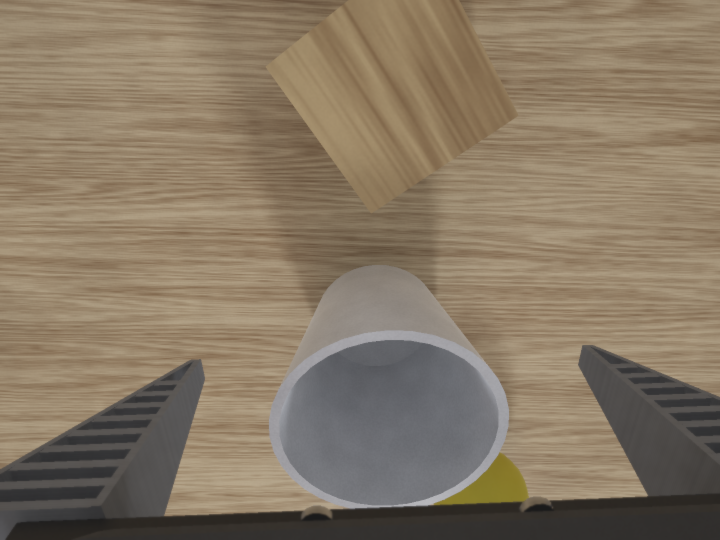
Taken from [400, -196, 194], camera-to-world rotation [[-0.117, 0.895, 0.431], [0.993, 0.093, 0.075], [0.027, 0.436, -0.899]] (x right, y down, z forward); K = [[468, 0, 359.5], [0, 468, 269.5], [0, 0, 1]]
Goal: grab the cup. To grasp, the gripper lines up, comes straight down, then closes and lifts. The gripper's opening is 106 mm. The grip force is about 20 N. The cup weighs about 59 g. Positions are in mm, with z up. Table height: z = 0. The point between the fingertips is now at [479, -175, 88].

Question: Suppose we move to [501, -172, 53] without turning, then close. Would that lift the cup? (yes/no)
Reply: yes

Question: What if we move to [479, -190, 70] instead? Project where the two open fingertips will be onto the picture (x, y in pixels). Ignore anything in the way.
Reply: [169, 330] and [509, 318]

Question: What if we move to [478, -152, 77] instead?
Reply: [290, 350] and [636, 337]

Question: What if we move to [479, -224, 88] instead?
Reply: [17, 355] and [407, 340]

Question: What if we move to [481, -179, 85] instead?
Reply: [189, 368] and [557, 354]
